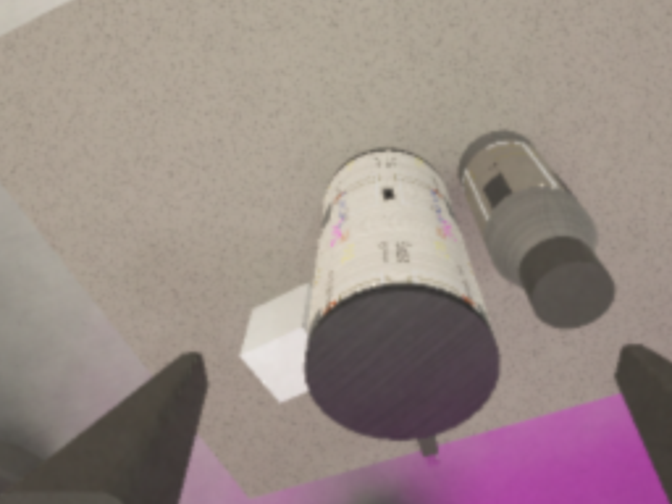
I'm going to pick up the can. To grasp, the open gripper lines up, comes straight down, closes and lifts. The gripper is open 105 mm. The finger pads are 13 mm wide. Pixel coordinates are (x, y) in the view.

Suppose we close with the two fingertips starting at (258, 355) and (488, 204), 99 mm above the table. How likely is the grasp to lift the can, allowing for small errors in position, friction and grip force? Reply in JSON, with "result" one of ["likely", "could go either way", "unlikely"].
{"result": "could go either way"}
